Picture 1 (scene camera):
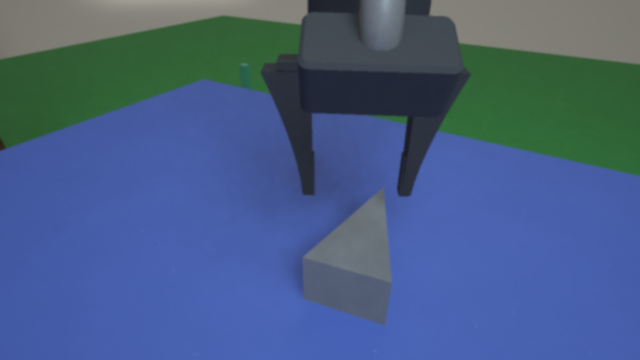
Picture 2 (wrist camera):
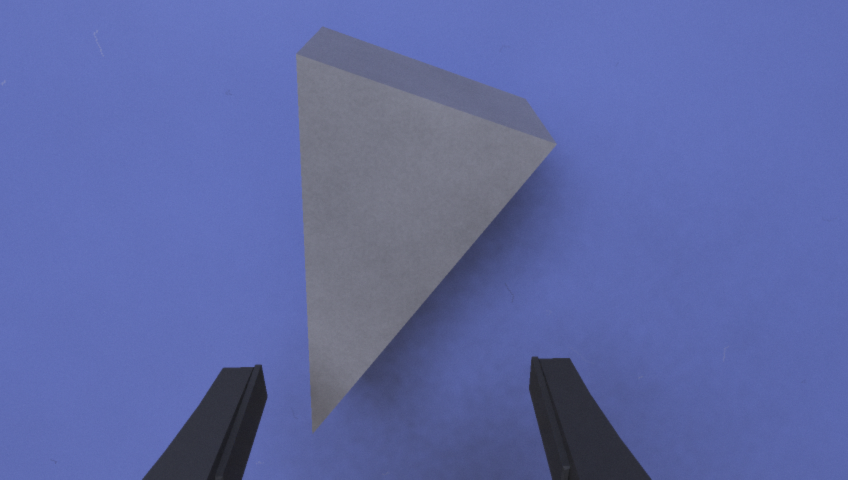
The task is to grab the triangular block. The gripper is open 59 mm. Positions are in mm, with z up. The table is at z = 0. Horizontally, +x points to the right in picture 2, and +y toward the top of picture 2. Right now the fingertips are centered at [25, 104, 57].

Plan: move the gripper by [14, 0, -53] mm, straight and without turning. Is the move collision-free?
No

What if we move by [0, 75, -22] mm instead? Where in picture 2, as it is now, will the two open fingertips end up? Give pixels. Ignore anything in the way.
[242, 9] and [541, 1]

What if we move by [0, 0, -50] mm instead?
[302, 267] and [499, 261]
